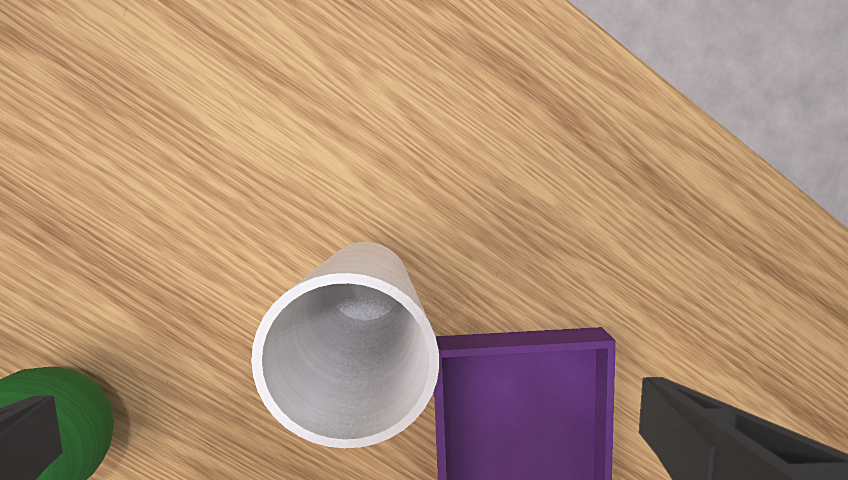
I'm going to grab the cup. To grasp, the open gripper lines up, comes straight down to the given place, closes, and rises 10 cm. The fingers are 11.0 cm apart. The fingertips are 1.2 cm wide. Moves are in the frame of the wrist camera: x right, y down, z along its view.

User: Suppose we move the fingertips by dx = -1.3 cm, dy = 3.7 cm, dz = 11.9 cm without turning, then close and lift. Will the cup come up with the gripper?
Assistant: No

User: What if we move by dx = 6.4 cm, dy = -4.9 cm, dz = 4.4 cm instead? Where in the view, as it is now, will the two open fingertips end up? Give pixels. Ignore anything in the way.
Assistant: [410, 183] and [810, 177]

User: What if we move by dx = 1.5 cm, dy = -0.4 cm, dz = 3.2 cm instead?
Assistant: [210, 361] and [650, 349]
